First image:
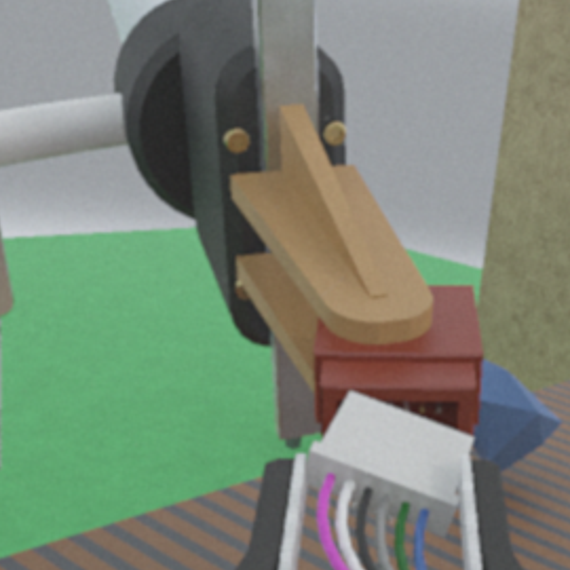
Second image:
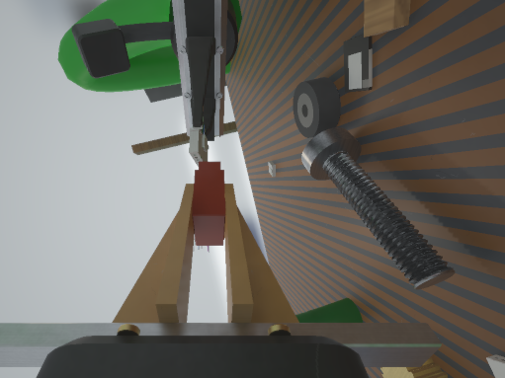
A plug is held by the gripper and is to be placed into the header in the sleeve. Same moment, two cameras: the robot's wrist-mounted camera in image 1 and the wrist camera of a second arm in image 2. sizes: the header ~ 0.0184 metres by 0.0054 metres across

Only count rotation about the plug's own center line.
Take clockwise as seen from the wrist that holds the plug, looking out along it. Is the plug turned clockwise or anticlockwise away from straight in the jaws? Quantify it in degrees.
clockwise, 14°
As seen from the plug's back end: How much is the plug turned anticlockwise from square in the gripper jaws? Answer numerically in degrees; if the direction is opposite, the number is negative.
-14
